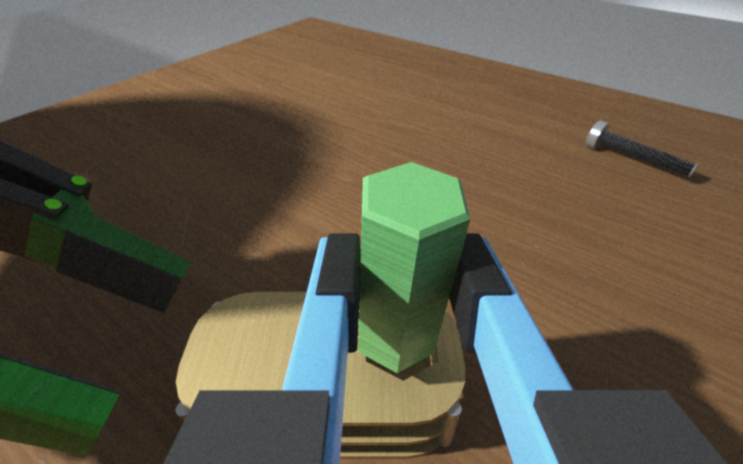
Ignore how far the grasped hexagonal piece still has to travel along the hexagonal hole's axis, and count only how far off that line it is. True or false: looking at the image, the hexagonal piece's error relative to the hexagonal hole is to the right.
False
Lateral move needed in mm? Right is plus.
2.2 mm
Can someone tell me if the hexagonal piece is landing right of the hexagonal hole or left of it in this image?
It's landing left of it.
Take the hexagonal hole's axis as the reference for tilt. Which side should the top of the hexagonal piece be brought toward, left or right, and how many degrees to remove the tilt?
Left, 2°
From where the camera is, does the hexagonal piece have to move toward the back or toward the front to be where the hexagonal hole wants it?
back
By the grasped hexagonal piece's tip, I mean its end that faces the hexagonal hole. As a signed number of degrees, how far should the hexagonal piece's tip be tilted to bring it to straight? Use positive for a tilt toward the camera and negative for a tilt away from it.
+2°
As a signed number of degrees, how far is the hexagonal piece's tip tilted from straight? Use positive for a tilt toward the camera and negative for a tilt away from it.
-2°
